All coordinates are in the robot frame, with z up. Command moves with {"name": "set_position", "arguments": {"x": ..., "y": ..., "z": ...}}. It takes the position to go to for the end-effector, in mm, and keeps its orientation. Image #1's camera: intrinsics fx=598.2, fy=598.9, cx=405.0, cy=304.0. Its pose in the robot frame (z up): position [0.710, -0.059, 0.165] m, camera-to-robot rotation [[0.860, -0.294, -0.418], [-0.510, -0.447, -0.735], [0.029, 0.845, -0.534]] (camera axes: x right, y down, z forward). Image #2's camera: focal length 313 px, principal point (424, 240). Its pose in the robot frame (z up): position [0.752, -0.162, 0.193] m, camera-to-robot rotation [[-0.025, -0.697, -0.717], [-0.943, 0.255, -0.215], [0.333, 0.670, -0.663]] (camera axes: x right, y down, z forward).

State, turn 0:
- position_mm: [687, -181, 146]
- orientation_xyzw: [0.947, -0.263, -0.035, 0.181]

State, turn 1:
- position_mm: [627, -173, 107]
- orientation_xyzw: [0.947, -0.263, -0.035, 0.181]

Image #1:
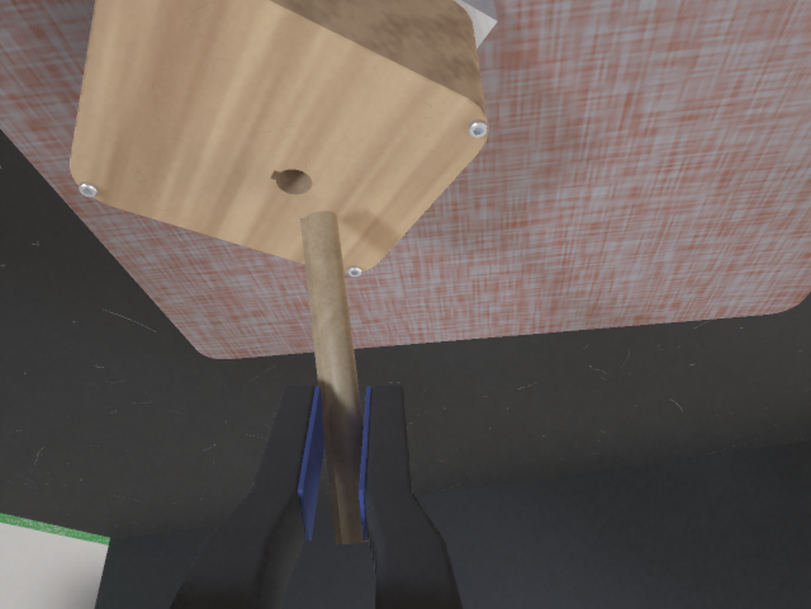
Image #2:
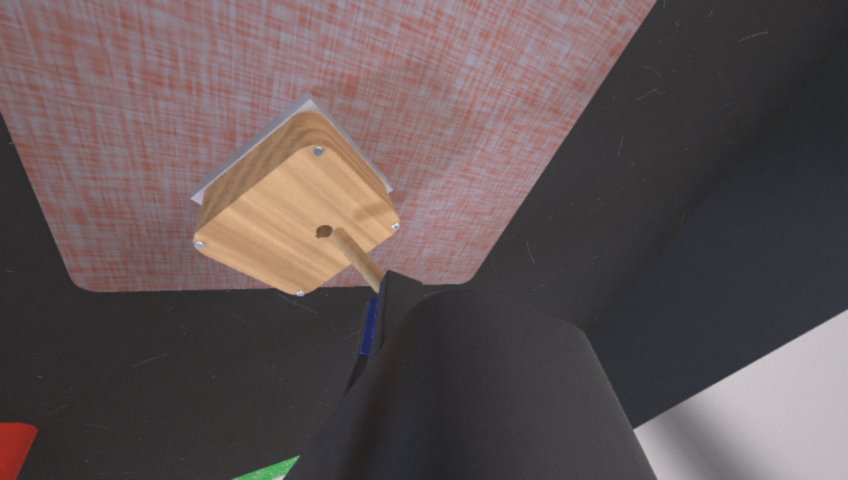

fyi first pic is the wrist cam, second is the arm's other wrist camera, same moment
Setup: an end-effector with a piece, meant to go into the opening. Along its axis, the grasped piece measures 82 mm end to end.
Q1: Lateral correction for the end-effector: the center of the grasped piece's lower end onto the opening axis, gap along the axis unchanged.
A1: {"name": "set_position", "arguments": {"x": 623, "y": -166, "z": 107}}

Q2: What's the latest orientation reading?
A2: [0.947, -0.263, -0.035, 0.181]

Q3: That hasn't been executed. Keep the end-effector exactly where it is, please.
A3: {"name": "set_position", "arguments": {"x": 627, "y": -173, "z": 107}}
